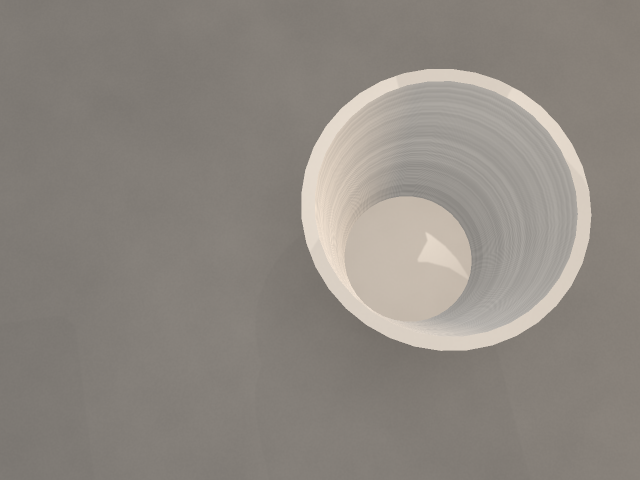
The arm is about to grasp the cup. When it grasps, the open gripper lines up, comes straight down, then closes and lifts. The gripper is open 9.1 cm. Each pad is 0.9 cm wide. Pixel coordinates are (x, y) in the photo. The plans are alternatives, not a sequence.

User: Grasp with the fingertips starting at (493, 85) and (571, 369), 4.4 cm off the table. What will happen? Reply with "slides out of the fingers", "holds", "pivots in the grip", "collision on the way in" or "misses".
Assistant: slides out of the fingers

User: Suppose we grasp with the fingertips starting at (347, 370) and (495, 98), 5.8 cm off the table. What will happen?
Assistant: It's held firmly, and lifts cleanly.

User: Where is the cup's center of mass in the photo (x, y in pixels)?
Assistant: (422, 238)

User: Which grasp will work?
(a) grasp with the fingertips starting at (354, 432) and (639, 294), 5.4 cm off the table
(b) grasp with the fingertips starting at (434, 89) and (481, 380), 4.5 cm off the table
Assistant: (b)

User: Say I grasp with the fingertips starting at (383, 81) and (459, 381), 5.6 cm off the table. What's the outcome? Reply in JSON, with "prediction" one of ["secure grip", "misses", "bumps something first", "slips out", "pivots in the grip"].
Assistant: {"prediction": "secure grip"}

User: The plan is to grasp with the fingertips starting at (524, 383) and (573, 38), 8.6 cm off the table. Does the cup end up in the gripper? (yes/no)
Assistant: no

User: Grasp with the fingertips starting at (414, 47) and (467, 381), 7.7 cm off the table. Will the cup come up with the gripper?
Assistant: Yes.

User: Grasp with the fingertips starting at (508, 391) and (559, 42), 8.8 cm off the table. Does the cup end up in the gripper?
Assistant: No

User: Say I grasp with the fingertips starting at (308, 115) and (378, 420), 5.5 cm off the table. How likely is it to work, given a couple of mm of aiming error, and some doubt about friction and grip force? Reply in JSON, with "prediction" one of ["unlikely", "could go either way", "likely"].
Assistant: {"prediction": "unlikely"}

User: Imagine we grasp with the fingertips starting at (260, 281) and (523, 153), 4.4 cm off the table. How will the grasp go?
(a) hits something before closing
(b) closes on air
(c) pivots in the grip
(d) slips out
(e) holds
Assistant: e
